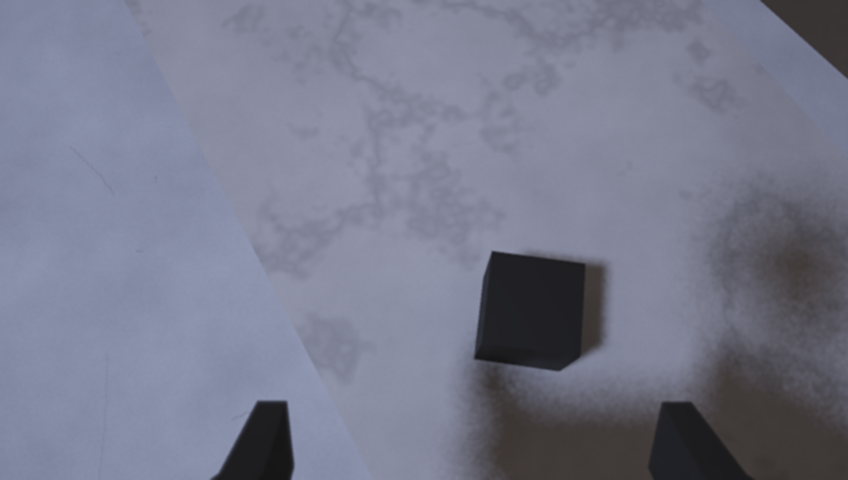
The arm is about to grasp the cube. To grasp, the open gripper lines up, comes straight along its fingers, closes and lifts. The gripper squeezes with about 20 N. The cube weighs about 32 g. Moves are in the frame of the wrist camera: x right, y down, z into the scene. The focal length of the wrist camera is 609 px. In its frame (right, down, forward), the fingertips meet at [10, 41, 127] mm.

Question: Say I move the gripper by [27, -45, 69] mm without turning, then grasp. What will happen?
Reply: The fingers miss it, and close on air.

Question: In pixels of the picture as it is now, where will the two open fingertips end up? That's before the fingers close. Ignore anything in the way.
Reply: [420, 227] and [656, 228]

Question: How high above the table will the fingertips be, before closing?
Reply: 53 mm

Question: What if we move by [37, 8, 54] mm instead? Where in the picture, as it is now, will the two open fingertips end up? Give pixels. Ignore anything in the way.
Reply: [453, 404] and [707, 404]

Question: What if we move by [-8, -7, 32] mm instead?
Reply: [287, 369] and [578, 369]

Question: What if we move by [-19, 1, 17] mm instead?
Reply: [224, 414] and [545, 415]

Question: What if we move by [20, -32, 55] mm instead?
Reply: [399, 268] and [653, 269]

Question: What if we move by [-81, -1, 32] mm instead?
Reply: [8, 392] and [299, 392]

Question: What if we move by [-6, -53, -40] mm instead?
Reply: [188, 153] and [716, 154]

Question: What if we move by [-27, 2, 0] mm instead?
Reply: [161, 445] and [524, 446]
